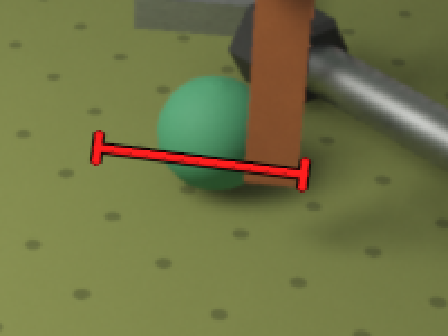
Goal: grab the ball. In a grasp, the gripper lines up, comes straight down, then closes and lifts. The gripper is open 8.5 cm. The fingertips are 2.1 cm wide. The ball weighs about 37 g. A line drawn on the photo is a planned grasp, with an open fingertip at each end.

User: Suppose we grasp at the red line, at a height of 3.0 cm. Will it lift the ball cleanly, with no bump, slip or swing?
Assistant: No.
